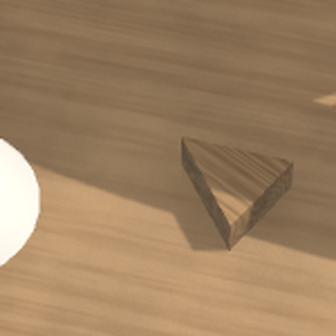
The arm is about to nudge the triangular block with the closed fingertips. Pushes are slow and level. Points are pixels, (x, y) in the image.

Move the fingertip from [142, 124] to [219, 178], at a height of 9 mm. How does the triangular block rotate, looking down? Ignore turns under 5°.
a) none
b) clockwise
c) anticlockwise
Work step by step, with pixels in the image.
In the image, it goes mostly right.
The center of mass is at [234, 187].
The push's line passes through the center of mass.
Pushing right, through the center of mass, slides it with almost no turn.
Answer: a
